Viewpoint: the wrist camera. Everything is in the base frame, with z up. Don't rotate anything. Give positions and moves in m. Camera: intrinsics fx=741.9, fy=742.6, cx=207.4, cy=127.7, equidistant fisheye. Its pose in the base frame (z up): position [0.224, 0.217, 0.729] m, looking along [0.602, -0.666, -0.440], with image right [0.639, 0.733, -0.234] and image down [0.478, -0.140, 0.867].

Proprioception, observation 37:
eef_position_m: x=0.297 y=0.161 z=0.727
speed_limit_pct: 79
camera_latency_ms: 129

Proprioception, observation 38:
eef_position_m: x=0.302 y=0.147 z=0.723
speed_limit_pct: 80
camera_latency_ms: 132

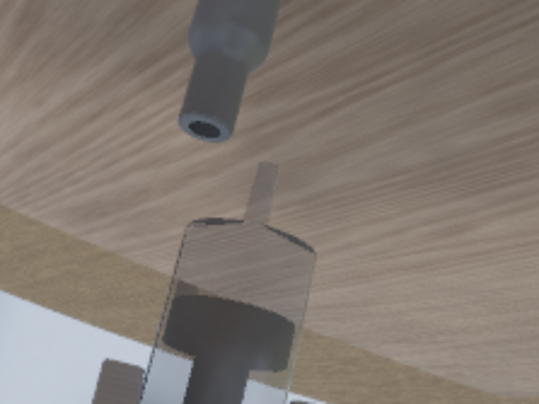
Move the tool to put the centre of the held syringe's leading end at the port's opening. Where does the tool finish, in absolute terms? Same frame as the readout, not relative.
x=0.294 y=0.140 z=0.720
